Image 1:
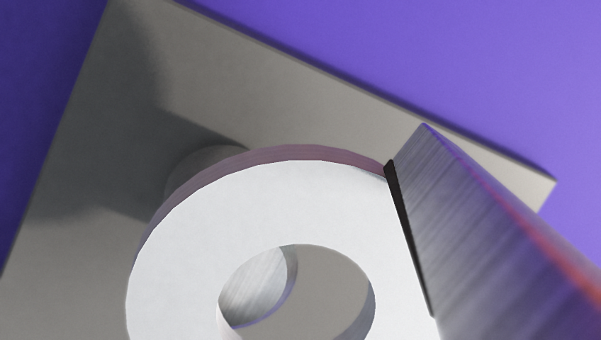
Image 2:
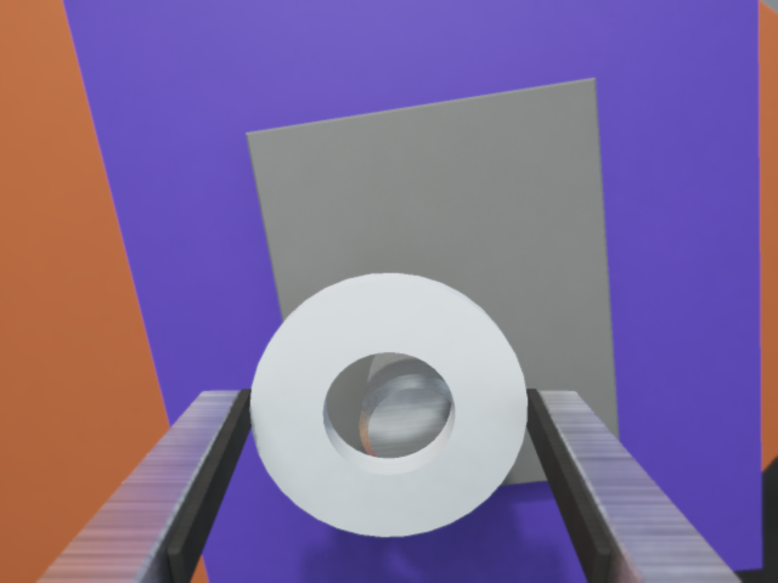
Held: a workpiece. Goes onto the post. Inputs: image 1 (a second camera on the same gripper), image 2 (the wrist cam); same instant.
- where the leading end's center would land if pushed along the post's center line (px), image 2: [389, 392]
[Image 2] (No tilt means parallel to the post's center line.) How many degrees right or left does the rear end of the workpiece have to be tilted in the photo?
3° left.
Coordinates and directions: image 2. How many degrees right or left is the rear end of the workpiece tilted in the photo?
3° right.
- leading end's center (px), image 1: [293, 289]
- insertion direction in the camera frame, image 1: [-0.13, -0.38, 0.92]
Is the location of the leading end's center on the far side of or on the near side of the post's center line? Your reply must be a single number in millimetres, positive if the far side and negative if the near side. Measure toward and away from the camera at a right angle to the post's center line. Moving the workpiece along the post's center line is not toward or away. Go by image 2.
-8.3
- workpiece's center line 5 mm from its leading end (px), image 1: [296, 309]
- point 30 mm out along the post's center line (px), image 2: [416, 526]
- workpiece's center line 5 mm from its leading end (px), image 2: [389, 412]
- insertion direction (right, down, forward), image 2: [0.04, -0.23, 0.97]
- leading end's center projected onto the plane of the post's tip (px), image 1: [290, 275]
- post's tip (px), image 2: [416, 432]
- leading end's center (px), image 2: [388, 401]
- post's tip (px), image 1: [227, 276]
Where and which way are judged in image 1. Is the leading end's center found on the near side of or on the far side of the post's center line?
far side
